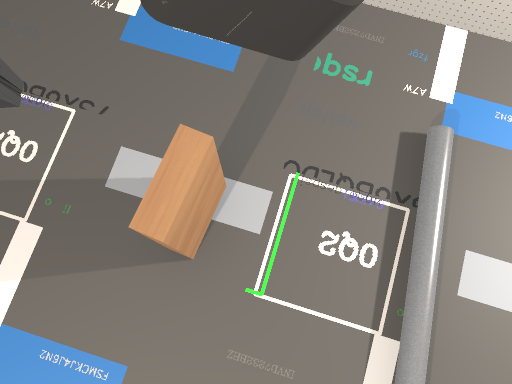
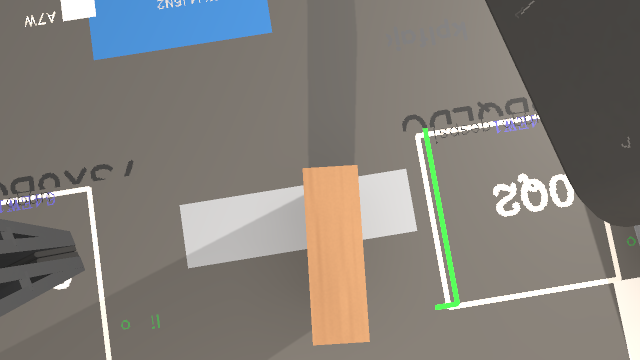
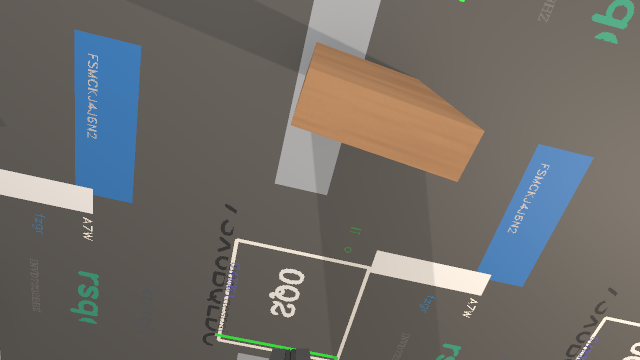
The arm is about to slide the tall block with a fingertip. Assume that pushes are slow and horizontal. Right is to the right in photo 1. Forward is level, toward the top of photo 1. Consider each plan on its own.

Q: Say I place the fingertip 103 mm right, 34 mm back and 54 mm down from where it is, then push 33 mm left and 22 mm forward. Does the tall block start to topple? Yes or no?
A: Yes

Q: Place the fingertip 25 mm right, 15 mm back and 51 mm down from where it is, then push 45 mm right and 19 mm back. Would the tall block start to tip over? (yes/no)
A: yes

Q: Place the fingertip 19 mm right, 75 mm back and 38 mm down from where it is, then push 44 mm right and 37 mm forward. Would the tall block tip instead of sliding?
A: Yes.
